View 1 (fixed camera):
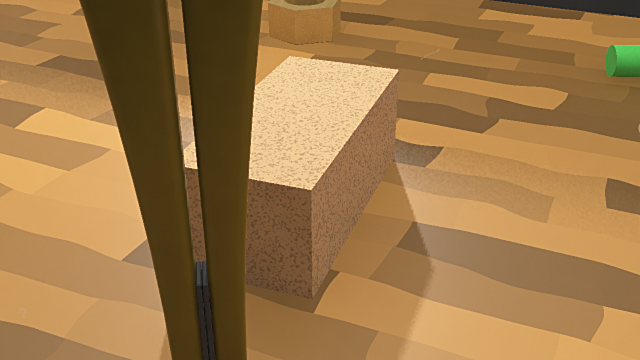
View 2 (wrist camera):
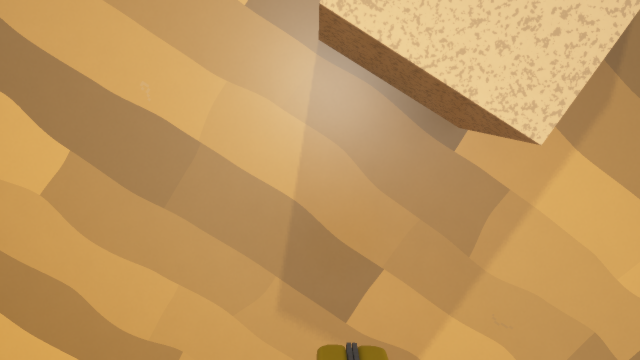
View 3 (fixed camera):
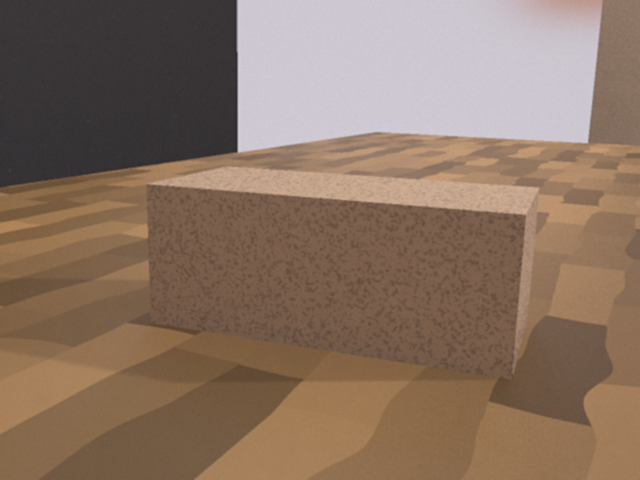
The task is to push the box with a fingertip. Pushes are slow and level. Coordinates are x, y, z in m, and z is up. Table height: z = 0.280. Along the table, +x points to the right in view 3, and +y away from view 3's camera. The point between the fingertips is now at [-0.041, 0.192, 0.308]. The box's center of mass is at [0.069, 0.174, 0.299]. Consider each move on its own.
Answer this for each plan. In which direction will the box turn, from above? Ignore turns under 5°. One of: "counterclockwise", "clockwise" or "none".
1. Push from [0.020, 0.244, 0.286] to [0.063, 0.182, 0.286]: counterclockwise
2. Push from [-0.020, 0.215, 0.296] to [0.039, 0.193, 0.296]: none
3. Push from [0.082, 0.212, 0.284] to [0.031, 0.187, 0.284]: counterclockwise
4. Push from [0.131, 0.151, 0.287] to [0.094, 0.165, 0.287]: none
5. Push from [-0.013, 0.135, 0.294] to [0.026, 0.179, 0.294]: clockwise
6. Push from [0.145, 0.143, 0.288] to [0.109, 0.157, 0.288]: none
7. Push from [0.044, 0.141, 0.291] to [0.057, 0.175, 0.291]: clockwise
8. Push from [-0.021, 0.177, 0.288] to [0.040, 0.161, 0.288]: counterclockwise
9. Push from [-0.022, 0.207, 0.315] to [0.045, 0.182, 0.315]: none
